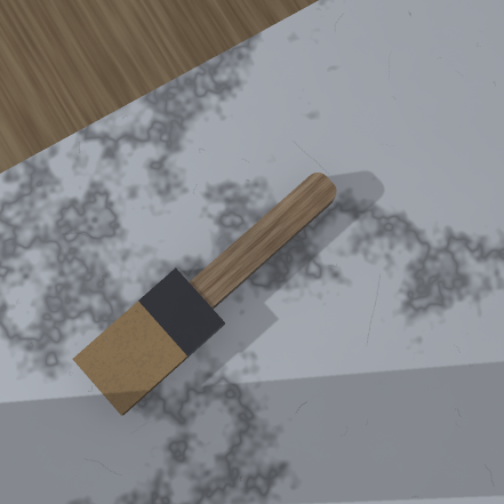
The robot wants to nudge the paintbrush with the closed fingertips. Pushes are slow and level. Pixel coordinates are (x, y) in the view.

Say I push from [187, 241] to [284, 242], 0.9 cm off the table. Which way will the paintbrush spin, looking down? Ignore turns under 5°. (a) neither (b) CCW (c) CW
c

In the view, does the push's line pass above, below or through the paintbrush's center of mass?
Above it

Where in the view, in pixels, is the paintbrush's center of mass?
[198, 298]

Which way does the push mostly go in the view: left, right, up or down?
right
